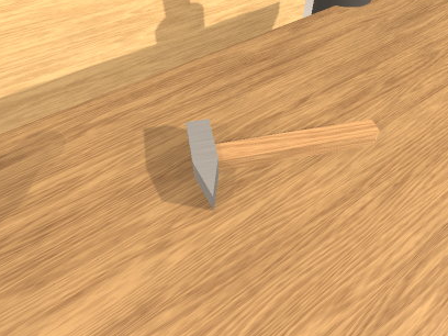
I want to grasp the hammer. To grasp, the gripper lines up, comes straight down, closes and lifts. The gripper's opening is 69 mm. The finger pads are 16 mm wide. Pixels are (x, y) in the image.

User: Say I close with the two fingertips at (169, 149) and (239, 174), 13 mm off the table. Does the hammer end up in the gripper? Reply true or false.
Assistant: true
